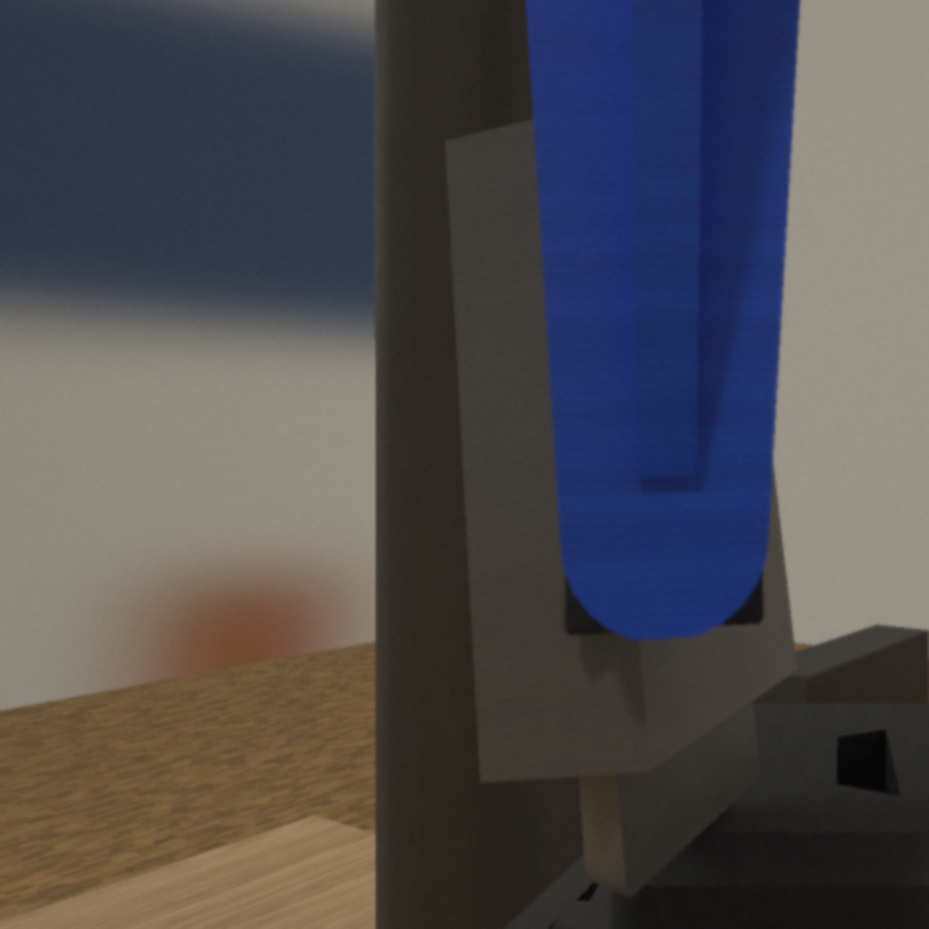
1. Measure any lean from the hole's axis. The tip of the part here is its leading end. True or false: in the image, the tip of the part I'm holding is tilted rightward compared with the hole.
True
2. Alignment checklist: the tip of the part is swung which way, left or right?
right
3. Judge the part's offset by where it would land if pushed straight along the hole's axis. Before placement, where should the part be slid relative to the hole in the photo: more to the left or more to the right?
It should be slid more to the right.
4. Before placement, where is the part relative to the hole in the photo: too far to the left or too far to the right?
It's too far to the left.
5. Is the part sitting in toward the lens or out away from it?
in
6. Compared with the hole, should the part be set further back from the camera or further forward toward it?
Further back
